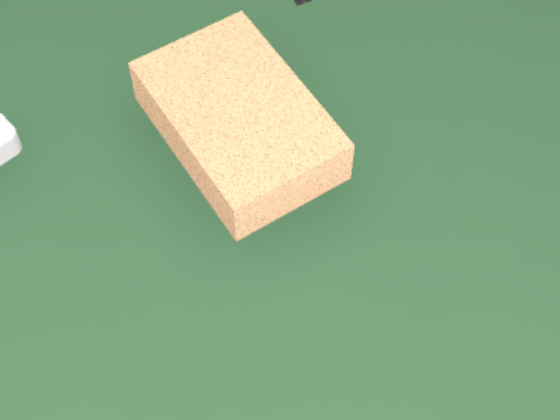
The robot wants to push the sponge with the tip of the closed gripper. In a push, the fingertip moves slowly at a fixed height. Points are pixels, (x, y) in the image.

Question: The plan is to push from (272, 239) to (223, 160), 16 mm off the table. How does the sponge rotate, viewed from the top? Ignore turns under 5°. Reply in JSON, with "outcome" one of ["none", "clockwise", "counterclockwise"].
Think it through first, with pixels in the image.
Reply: In the image, it goes mostly up.
The center of mass is at (239, 120).
The push's line passes left of the center of mass.
Pushing up, left of the center of mass, turns it clockwise.
Answer: {"outcome": "clockwise"}
